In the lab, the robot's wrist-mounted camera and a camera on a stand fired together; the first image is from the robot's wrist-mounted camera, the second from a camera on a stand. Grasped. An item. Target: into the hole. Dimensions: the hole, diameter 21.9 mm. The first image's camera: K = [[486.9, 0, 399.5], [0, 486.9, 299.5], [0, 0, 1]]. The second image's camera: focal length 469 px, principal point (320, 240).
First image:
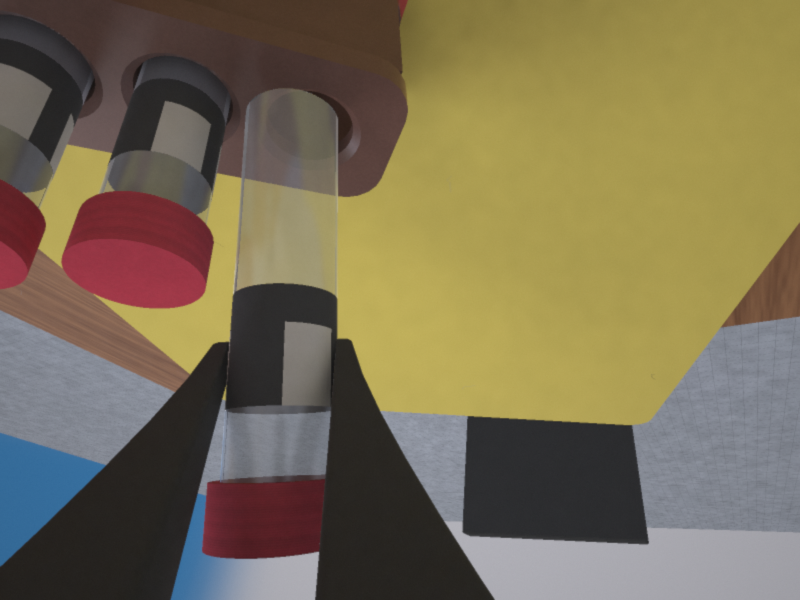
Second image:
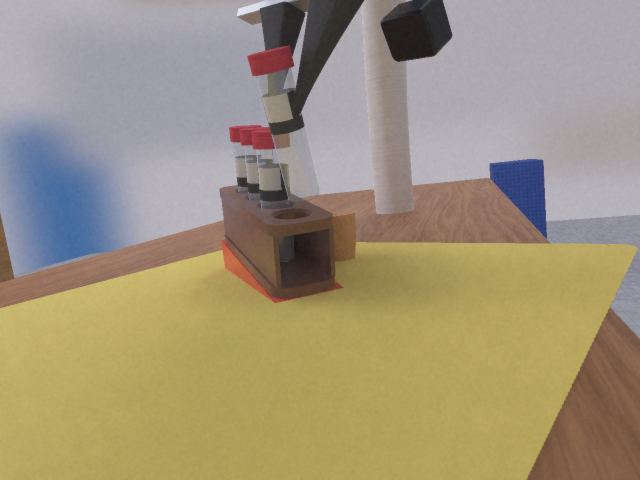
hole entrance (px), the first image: (309, 133)
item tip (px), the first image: (293, 116)
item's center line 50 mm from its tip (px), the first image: (284, 336)
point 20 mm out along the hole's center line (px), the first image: (305, 193)
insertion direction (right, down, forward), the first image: [-0.04, -0.87, 0.49]
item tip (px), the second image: (304, 196)
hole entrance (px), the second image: (291, 213)
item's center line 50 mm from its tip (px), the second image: (284, 117)
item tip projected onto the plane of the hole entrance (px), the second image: (305, 209)
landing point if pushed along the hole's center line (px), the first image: (295, 92)

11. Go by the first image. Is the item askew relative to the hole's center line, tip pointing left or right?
left

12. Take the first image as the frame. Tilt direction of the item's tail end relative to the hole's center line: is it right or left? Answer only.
right

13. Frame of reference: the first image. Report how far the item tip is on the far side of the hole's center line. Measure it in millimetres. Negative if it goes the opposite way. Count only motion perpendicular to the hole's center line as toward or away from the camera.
-11

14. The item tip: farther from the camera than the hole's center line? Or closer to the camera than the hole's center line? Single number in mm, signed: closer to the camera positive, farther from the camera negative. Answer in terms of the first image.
11

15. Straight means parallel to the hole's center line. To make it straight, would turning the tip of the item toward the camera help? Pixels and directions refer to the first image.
No
